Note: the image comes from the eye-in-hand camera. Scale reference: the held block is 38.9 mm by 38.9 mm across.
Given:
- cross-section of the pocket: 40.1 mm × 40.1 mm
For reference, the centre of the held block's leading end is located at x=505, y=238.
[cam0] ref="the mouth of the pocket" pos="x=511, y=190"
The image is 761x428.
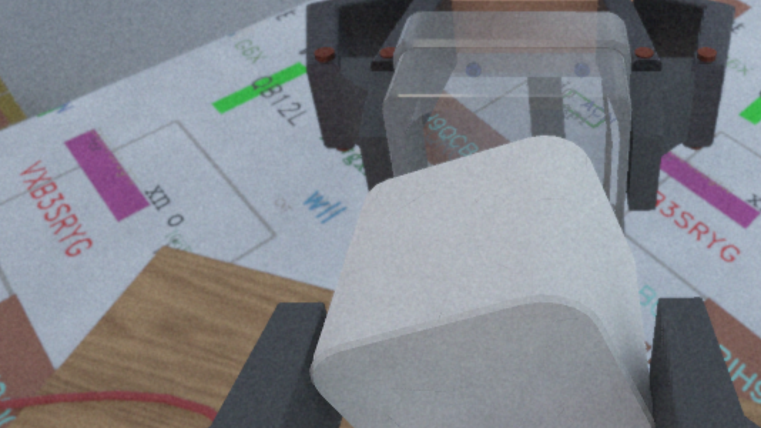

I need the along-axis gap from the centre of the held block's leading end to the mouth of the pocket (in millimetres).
21 mm
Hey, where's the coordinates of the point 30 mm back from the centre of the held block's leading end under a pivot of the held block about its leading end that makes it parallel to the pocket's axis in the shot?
x=491, y=400
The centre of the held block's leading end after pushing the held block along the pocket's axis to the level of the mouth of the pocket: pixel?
x=511, y=161
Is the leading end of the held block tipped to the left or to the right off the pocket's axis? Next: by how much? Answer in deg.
0°
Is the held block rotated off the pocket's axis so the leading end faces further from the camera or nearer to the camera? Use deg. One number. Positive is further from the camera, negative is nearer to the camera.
-1
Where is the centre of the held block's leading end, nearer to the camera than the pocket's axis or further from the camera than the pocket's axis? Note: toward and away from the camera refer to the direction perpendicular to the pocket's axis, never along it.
nearer
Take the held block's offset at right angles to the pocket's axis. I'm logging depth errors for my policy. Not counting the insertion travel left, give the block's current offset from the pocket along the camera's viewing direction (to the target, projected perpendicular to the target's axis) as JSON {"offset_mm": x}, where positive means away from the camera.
{"offset_mm": -8}
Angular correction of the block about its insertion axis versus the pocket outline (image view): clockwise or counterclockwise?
clockwise
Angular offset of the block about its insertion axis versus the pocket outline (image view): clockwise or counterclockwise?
counterclockwise
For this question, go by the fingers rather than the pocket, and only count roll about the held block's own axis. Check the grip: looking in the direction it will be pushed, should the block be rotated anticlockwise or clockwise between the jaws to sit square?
It should be rotated clockwise between the jaws.
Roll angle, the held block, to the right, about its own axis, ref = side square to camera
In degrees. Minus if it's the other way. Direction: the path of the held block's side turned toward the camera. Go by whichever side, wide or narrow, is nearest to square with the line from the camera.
-26
